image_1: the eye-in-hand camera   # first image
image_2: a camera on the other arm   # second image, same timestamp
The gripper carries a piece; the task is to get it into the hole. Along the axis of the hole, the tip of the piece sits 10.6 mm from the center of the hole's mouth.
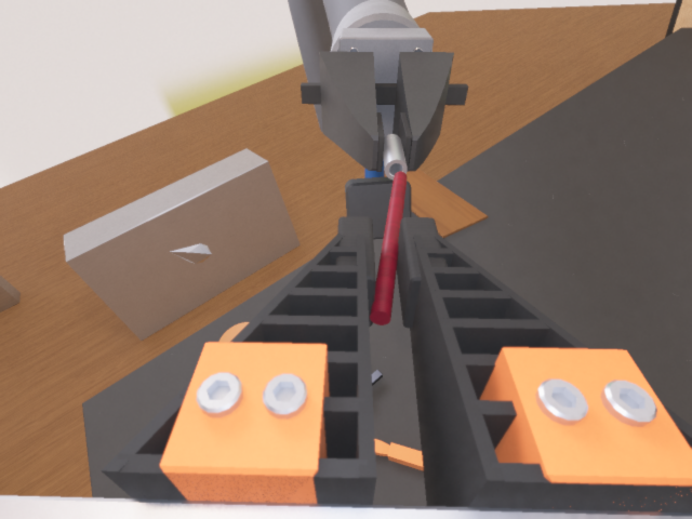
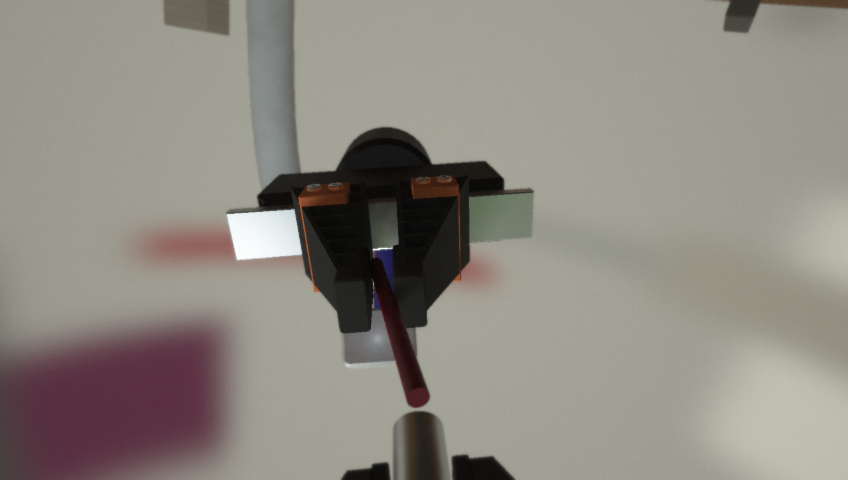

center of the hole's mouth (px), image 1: [396, 170]
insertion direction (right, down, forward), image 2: [0.07, 0.37, -0.93]
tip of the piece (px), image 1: [400, 177]
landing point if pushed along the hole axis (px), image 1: [397, 163]
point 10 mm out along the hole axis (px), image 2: [415, 389]
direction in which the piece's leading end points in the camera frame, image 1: [0.18, -0.63, 0.75]
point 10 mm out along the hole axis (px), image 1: [398, 183]
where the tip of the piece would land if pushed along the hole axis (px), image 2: [421, 442]
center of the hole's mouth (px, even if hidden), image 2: [418, 430]

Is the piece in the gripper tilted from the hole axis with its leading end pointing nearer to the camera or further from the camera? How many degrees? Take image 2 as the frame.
1° nearer

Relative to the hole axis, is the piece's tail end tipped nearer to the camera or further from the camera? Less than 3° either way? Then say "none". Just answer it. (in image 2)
none

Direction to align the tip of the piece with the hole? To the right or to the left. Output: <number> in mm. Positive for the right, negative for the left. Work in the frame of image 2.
0

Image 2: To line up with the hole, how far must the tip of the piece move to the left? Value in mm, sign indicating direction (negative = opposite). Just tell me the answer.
0

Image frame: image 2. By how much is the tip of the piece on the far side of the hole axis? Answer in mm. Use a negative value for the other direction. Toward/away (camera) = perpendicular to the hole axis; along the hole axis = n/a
3

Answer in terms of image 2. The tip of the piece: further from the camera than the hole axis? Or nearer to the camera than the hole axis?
further
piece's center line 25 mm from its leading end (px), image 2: [396, 329]

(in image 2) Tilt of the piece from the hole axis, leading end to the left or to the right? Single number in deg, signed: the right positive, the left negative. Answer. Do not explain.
9
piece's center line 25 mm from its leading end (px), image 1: [395, 215]
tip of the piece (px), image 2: [418, 398]
